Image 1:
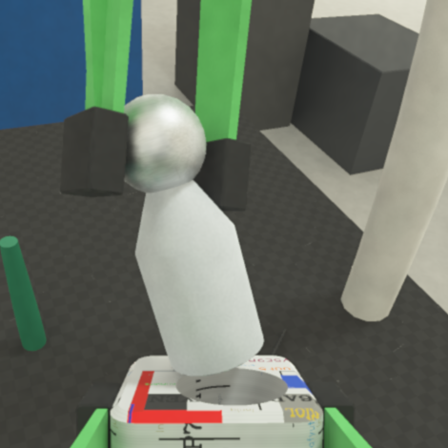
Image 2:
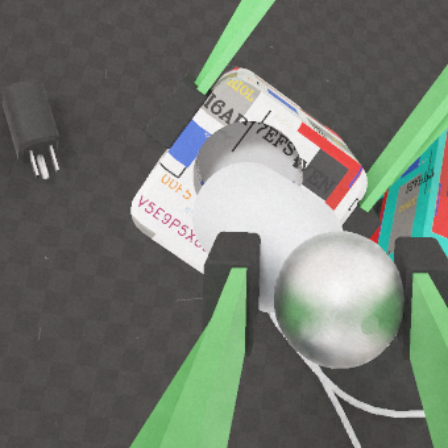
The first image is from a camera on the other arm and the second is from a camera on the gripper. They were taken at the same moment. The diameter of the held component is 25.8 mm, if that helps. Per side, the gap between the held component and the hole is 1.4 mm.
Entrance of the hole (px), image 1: (231, 384)
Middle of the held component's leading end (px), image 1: (217, 350)
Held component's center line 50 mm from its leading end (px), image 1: (164, 168)
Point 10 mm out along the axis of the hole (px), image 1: (231, 346)
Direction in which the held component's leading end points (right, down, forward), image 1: [0.26, 0.93, 0.27]
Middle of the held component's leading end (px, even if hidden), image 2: (242, 211)
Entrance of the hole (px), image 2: (248, 175)
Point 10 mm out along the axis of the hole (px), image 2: (247, 184)
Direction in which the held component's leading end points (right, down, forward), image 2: [-0.40, -0.09, 0.91]
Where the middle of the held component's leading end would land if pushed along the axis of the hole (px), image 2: (242, 204)
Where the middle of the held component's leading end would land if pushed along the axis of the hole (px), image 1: (216, 375)
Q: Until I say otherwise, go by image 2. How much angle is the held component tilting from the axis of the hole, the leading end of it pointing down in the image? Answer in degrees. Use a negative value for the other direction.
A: -1
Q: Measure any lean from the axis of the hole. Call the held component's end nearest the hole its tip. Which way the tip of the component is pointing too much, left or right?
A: It points too much to the left.
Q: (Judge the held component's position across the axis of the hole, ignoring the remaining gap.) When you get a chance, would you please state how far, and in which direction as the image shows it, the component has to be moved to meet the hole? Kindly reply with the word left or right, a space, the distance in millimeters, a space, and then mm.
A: right 1.5 mm
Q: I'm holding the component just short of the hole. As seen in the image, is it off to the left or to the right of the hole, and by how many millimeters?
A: To the left, 1.5 mm
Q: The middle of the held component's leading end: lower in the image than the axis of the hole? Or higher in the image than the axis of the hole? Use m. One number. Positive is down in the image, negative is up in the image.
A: 0.0078
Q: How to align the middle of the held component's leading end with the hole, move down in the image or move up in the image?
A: Up
